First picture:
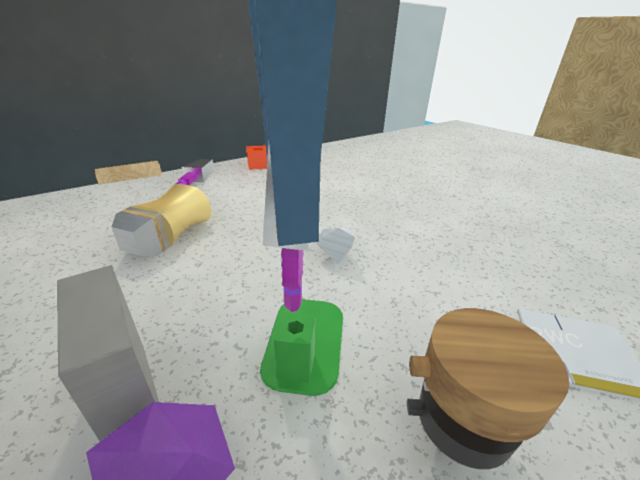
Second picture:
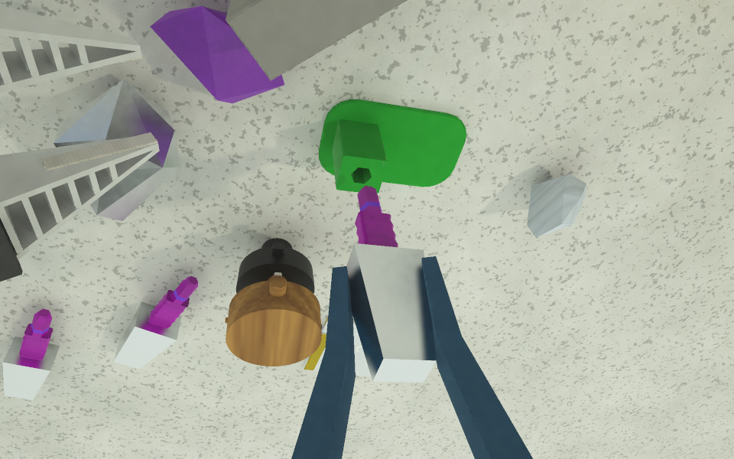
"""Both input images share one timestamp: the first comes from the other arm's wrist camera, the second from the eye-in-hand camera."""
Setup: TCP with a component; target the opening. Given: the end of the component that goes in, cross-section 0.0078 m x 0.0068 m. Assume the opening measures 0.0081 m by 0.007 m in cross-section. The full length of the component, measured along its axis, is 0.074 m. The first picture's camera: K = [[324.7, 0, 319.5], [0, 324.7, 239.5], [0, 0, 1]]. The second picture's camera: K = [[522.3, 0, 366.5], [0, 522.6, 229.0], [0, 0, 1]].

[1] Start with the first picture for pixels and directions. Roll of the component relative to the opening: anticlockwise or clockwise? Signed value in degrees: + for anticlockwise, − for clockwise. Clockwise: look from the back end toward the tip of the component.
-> -2
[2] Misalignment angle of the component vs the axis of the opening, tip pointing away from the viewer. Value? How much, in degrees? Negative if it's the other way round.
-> -1
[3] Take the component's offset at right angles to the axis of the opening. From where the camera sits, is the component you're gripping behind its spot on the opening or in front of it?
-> Behind
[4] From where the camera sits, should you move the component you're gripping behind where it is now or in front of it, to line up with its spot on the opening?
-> In front
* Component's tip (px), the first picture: (292, 308)
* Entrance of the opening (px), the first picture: (295, 327)
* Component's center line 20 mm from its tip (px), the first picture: (292, 269)
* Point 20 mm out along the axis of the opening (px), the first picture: (294, 292)
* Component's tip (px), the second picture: (366, 190)
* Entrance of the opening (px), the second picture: (361, 175)
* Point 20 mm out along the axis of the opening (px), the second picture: (367, 210)
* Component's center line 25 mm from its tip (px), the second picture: (376, 239)
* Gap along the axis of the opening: 10.5 mm
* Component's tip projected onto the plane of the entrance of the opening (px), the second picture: (363, 173)
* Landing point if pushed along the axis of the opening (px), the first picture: (293, 325)
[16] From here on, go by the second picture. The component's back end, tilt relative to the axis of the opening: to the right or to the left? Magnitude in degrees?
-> 1 degree right
